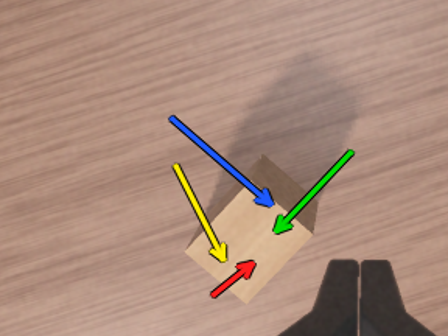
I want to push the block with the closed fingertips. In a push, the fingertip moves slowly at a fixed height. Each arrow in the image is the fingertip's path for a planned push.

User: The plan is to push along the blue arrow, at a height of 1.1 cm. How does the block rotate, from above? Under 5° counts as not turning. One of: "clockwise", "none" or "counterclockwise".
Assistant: clockwise
